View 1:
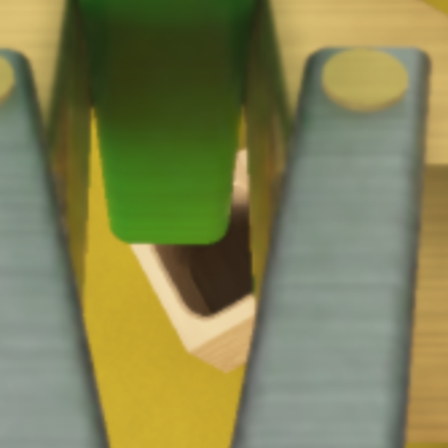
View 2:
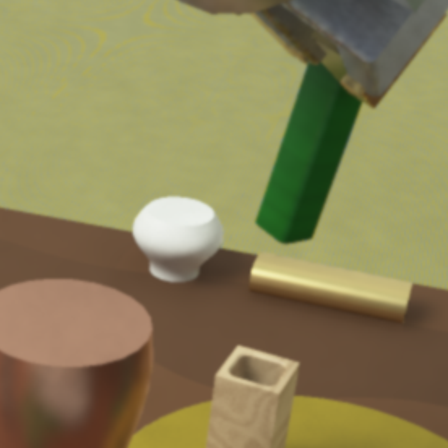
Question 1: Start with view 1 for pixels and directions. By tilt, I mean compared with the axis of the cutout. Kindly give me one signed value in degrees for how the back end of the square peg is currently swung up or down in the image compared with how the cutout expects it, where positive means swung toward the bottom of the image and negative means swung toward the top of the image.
-5°

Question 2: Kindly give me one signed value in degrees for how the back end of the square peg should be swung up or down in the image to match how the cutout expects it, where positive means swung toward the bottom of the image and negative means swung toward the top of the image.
+5°

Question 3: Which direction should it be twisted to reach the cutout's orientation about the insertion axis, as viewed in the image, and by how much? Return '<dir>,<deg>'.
counterclockwise,28

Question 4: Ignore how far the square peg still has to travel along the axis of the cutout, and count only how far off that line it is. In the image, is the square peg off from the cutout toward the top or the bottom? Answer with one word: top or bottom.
top

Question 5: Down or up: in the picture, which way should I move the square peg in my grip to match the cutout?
down

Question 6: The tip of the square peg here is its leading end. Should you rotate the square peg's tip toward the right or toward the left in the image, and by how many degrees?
Toward the right, 8°

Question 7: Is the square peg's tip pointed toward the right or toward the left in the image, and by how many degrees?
Toward the left, 8°
